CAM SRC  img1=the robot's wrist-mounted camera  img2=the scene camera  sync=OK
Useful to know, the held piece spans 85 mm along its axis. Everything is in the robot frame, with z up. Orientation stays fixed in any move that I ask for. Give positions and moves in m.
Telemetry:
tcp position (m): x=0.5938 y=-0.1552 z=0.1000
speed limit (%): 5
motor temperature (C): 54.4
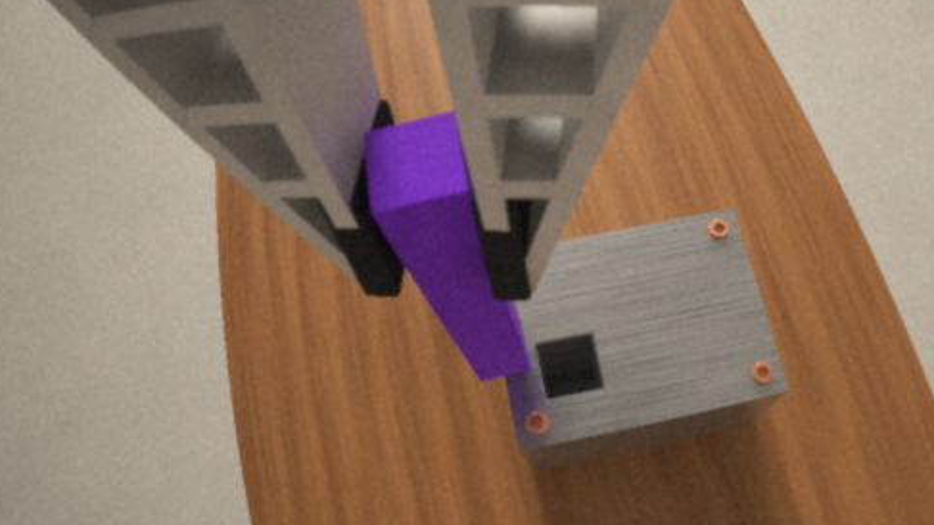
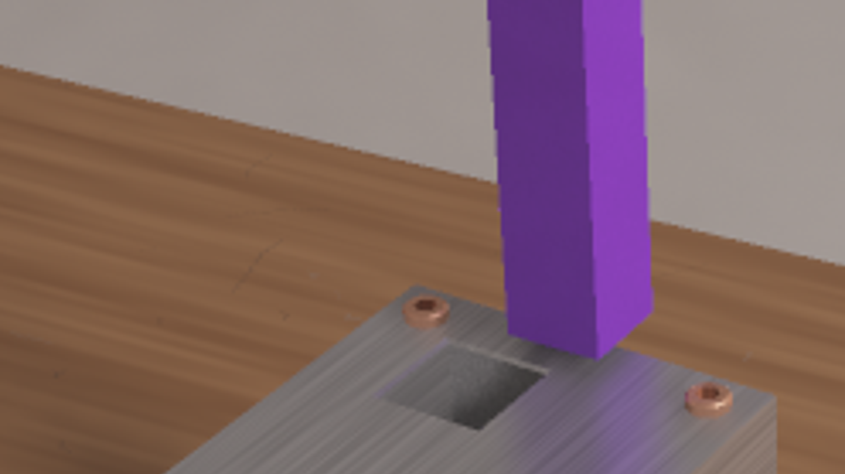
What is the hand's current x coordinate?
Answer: 0.5938

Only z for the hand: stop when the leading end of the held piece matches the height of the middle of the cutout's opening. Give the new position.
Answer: x=0.5938 y=-0.1552 z=0.0981
